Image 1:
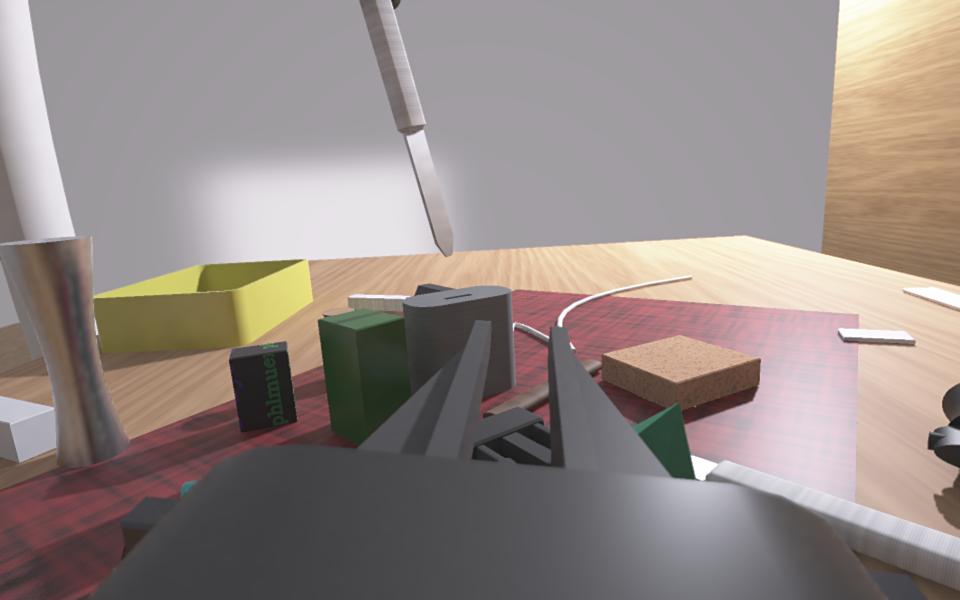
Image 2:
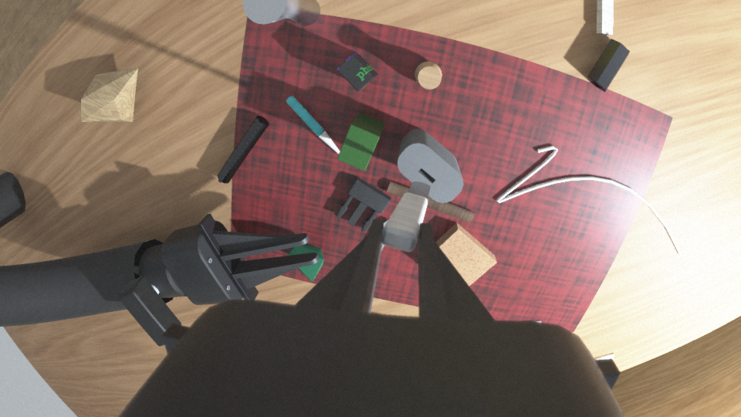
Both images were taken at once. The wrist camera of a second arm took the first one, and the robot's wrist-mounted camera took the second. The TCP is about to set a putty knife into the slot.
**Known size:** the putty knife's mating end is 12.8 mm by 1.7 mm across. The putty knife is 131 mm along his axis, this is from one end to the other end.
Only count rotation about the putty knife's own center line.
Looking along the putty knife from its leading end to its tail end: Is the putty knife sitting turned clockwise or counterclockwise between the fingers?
Counterclockwise
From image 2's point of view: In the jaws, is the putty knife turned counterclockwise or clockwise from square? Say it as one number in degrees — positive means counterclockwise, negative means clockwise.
-11
